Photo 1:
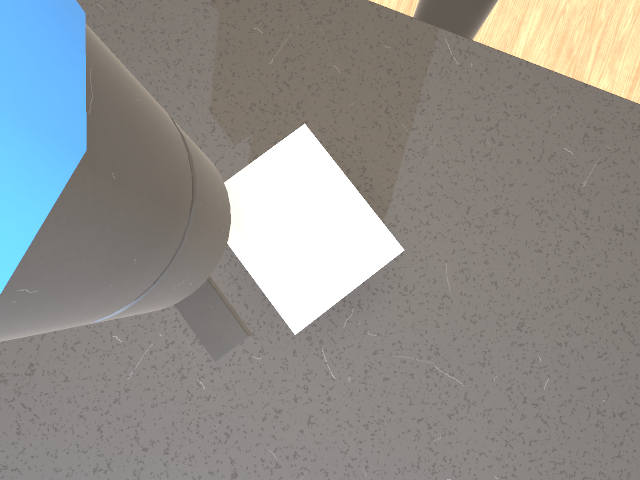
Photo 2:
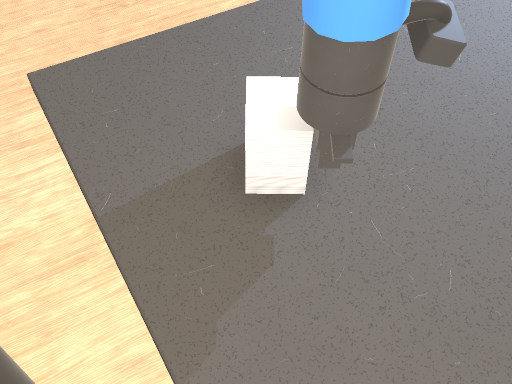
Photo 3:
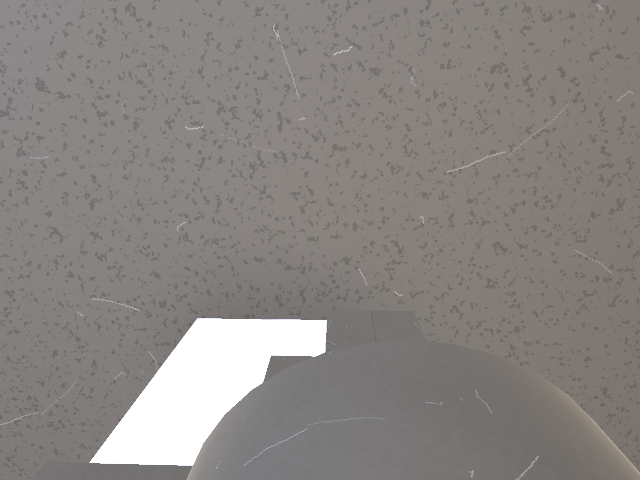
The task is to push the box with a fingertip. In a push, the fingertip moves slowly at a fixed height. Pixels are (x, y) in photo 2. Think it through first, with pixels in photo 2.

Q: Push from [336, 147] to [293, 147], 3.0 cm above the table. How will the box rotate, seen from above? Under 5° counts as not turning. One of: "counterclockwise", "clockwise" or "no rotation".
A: Center of mass: [276, 136]
The line of the push goes through the center of mass.
That leaves almost no lever to turn it.
Answer: no rotation
